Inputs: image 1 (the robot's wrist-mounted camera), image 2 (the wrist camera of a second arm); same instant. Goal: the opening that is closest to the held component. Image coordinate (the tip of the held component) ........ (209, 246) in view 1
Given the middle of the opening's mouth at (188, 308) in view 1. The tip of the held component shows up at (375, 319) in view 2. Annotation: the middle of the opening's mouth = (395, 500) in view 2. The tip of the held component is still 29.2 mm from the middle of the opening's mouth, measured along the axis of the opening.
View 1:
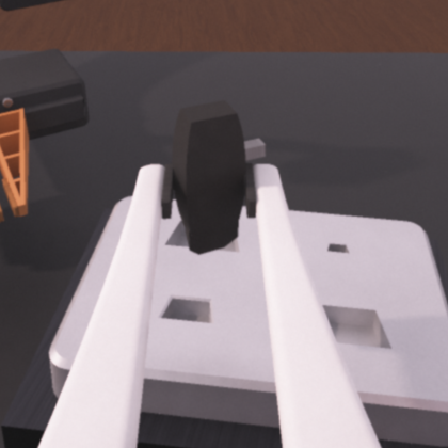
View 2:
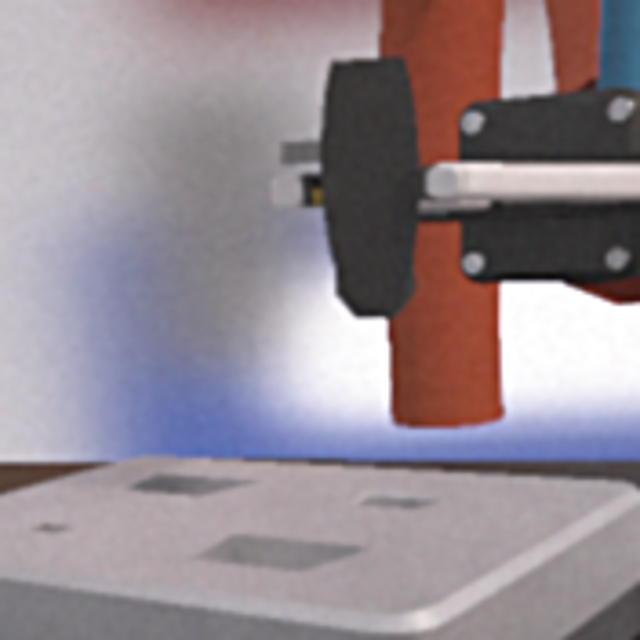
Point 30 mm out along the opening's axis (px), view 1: (190, 225)
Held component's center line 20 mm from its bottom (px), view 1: (208, 183)
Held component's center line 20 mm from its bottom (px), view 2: (371, 195)
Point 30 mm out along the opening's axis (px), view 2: (384, 317)
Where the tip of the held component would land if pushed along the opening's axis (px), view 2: (385, 489)
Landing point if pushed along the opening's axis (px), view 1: (206, 329)

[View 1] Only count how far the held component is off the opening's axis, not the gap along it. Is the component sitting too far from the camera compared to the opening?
No

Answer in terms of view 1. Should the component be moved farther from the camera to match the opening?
Yes

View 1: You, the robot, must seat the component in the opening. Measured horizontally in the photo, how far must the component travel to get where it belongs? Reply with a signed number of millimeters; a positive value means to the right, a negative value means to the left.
-5.2 mm

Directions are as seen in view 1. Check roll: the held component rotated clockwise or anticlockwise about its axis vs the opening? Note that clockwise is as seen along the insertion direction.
Anticlockwise

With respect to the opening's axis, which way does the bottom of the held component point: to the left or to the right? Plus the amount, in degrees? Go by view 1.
2° right

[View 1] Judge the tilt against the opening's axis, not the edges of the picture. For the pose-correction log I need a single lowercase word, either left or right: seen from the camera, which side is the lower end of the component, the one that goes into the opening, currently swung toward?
right

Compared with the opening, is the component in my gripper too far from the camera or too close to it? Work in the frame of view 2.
It's too far from the camera.

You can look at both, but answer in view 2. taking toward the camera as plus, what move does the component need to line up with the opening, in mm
+9.3 mm
